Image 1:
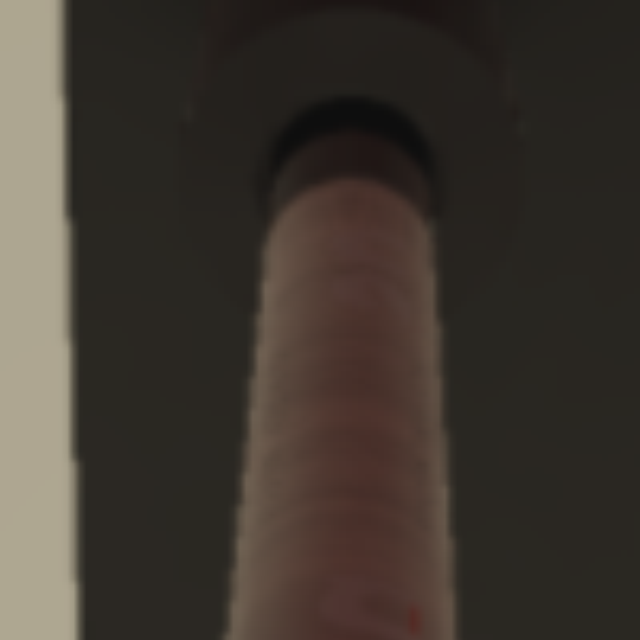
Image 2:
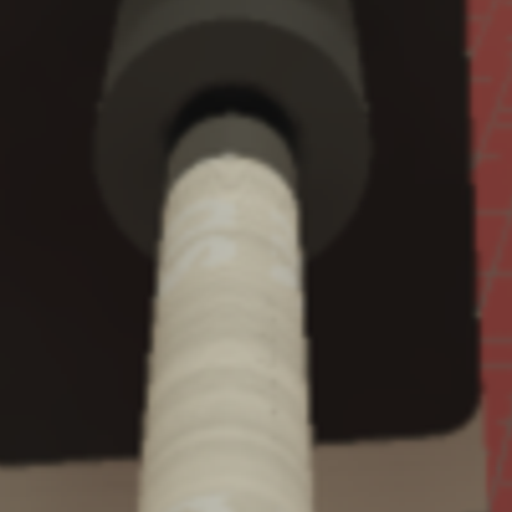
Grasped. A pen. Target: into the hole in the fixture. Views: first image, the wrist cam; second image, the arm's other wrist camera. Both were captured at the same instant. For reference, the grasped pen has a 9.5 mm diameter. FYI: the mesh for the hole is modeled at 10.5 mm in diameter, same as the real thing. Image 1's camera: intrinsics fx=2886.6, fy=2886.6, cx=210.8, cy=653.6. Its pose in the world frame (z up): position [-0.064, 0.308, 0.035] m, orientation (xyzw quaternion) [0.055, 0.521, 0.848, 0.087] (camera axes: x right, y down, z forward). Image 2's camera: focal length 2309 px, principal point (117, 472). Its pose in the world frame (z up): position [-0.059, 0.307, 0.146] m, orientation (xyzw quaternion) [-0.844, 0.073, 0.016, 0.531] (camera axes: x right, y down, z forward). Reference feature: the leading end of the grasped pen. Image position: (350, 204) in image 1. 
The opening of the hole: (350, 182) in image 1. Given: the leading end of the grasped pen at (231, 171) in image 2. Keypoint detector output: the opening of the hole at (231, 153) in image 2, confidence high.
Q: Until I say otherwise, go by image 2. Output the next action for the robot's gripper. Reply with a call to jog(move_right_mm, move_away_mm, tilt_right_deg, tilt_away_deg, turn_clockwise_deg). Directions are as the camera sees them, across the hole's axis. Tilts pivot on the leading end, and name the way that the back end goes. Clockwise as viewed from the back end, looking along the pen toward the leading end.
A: jog(0.0, 0.0, 0, 0, 0)
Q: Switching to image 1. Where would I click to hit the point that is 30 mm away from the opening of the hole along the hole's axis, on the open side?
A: (349, 357)
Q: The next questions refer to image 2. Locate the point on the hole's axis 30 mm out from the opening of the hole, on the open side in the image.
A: (227, 298)
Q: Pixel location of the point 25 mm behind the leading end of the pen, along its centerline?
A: (229, 296)
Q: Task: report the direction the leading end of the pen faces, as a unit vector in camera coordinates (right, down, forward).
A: [0.05, -0.45, 0.89]
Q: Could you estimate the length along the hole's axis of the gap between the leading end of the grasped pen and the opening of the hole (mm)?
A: 4.3
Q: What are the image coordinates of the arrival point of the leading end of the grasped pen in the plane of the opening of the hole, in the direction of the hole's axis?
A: (231, 153)
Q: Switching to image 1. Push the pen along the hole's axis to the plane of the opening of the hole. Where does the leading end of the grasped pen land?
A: (350, 182)
